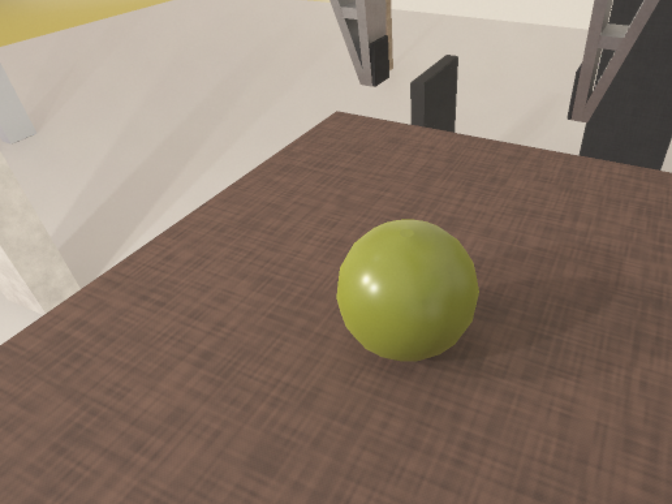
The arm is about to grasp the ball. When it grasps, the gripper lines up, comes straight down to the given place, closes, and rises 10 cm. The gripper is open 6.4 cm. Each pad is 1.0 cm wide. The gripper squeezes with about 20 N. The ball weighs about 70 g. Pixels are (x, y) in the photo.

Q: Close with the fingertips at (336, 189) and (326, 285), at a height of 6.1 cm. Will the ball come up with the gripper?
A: No
